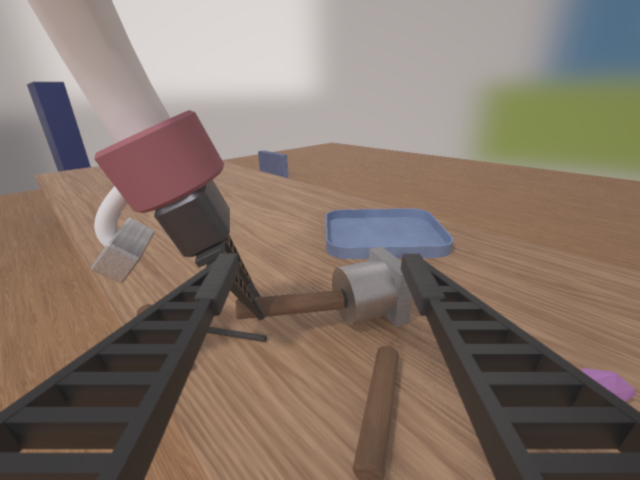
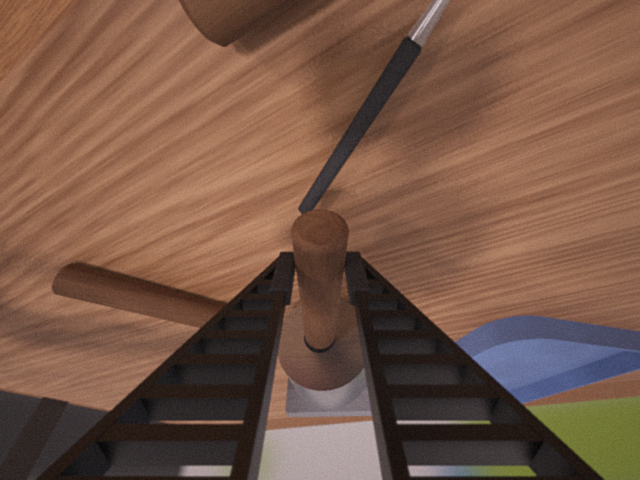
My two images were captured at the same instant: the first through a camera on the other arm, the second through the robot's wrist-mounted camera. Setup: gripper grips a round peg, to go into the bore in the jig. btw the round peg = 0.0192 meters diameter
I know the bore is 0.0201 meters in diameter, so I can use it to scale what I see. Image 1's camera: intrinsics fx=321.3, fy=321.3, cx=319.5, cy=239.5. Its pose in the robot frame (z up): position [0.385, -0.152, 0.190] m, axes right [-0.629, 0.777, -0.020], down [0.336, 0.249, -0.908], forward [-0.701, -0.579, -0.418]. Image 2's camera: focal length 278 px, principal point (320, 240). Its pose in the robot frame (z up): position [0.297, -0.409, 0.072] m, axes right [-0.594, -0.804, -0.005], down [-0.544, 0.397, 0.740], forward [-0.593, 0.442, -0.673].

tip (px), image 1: (342, 299)
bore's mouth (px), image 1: (343, 298)
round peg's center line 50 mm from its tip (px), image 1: (294, 303)
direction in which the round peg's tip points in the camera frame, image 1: [0.97, -0.04, 0.26]
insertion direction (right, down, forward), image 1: [0.93, -0.17, 0.32]
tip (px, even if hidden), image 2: (319, 334)
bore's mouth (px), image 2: (319, 336)
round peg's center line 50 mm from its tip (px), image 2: (319, 299)
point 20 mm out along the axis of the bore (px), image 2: (315, 322)
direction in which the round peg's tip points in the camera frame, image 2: [0.00, 0.60, 0.80]
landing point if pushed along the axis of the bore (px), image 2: (320, 335)
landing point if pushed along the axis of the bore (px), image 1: (343, 299)
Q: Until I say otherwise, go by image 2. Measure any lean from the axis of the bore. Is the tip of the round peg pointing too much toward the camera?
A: No
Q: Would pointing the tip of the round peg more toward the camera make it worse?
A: No
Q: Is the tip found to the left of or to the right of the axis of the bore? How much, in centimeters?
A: right, 0.1 cm
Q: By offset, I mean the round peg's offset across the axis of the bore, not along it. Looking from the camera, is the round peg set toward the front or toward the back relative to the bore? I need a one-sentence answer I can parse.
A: It is set toward the back.
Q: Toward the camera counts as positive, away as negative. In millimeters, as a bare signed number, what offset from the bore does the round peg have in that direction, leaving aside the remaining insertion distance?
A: -1
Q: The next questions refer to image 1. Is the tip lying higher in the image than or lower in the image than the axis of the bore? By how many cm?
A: lower, 0.1 cm
